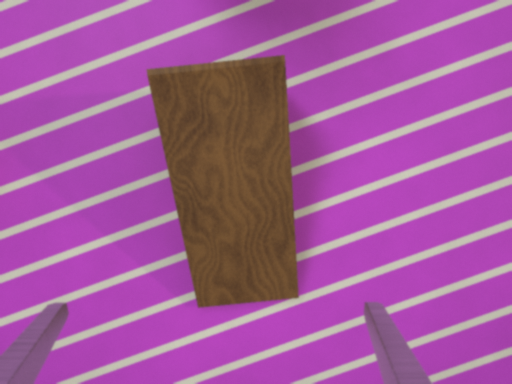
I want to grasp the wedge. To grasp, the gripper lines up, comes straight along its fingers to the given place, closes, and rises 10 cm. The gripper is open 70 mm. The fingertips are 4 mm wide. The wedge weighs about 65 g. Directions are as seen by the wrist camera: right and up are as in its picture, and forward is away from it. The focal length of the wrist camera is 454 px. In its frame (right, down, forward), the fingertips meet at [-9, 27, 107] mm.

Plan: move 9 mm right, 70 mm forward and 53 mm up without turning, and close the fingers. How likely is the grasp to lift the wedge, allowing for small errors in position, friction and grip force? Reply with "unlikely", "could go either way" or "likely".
likely
